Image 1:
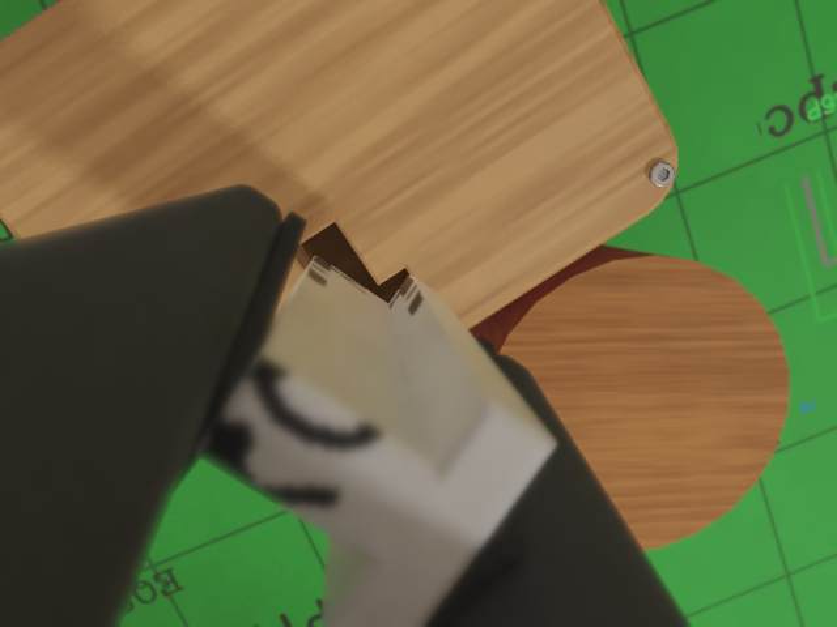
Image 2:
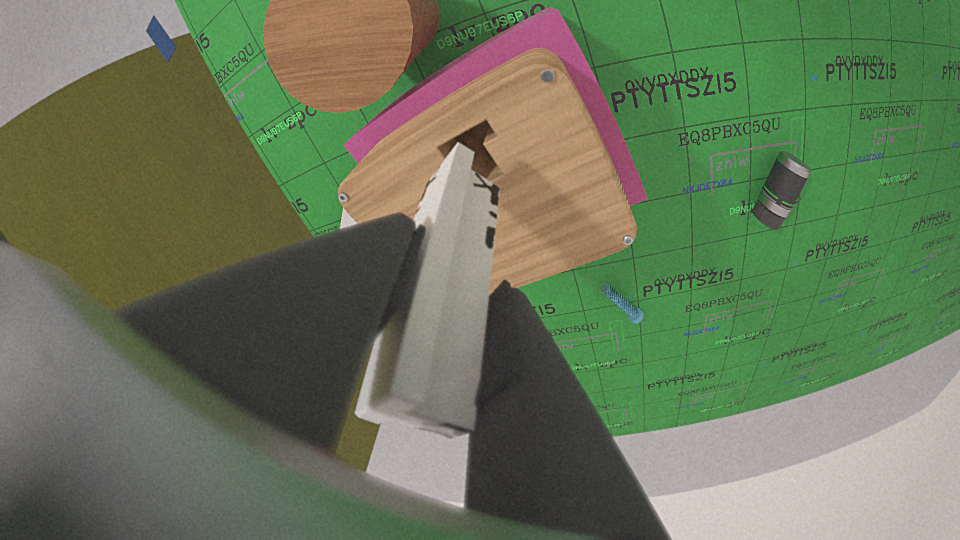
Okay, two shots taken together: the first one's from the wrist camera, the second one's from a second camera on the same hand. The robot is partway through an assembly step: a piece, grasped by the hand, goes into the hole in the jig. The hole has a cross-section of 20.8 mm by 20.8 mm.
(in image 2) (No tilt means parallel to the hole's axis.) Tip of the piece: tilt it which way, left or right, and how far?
4° to the right
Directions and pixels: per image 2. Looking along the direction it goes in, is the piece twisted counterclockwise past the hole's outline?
Yes.
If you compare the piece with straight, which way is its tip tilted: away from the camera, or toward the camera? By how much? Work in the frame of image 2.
Toward the camera, 6 degrees
